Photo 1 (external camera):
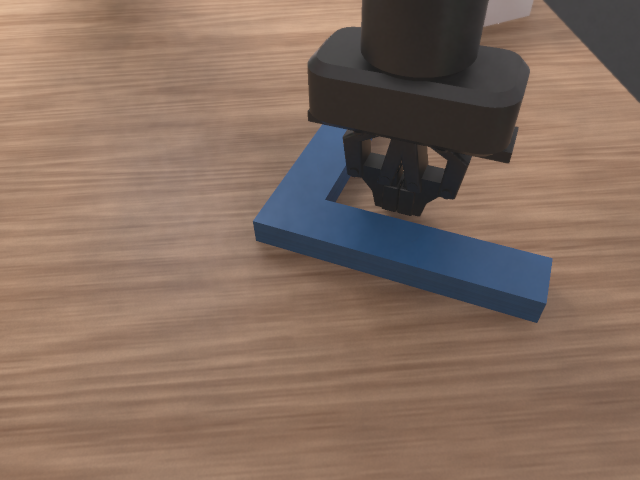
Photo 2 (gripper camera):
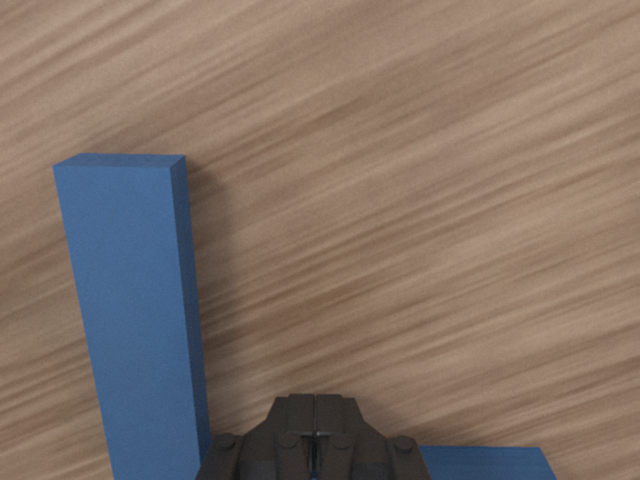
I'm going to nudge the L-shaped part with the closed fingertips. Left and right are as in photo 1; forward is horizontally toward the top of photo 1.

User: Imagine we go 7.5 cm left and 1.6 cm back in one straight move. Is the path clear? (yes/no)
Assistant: no
